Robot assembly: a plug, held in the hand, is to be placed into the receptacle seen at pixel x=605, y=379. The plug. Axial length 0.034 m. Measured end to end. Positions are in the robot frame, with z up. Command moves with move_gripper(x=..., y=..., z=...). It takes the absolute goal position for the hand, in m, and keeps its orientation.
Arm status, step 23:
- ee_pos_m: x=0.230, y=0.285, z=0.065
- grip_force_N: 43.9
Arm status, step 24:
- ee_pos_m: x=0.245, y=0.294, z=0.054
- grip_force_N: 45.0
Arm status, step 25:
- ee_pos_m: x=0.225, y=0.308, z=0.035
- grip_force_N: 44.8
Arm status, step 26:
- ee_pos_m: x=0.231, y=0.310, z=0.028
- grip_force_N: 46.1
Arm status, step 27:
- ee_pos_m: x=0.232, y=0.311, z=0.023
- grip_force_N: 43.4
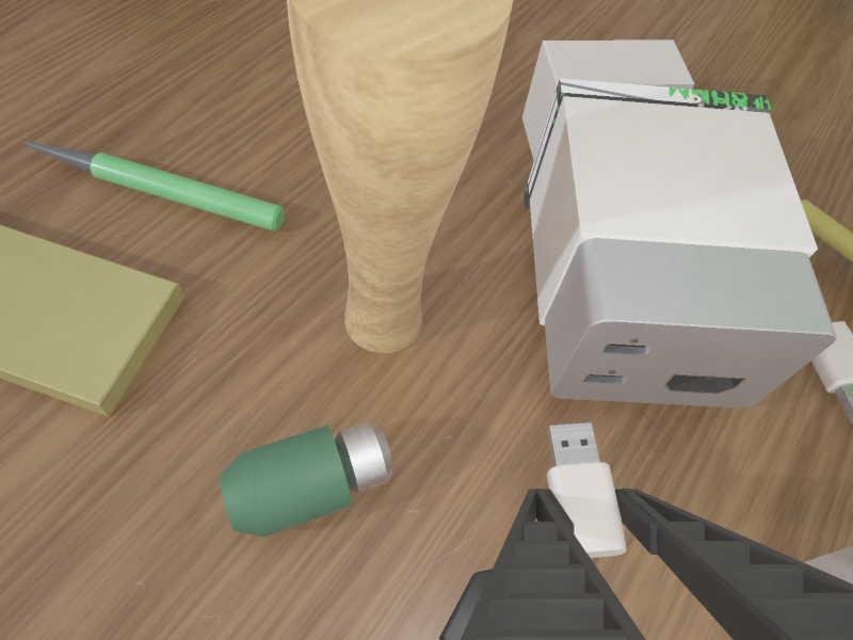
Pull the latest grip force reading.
43.4 N
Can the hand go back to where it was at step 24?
move_gripper(x=0.245, y=0.294, z=0.054)
